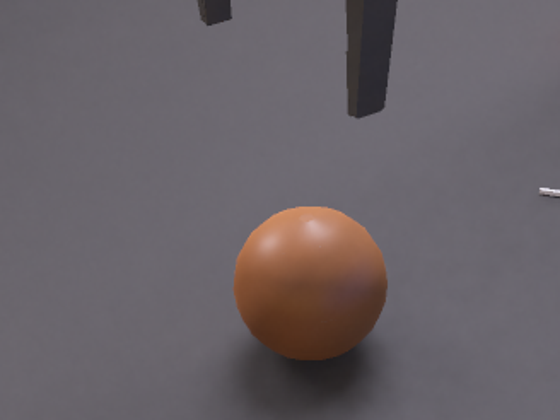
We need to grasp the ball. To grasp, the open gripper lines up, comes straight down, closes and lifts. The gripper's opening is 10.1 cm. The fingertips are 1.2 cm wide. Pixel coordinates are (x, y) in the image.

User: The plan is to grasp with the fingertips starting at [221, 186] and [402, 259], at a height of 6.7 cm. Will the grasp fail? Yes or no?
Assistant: Yes
